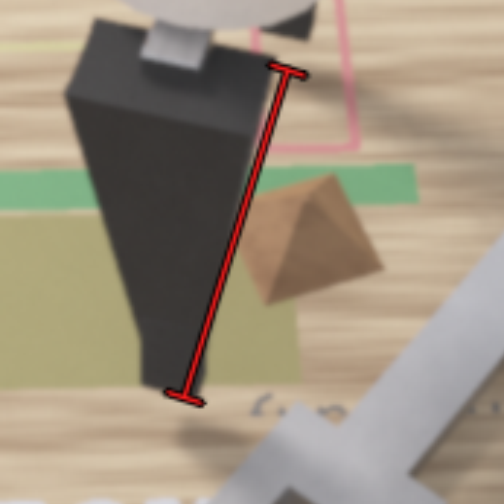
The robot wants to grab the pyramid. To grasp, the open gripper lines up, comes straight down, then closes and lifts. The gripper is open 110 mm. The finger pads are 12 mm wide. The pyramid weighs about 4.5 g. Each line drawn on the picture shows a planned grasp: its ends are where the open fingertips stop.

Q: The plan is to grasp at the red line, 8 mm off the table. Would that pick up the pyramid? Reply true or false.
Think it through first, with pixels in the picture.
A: Open fingertips: [184, 397] and [287, 70]
Way in: clear.
The fingers overlap it by 3 mm from their tips.
They meet a corner or a slope.
That's too steep for friction to hold.
Answer: false
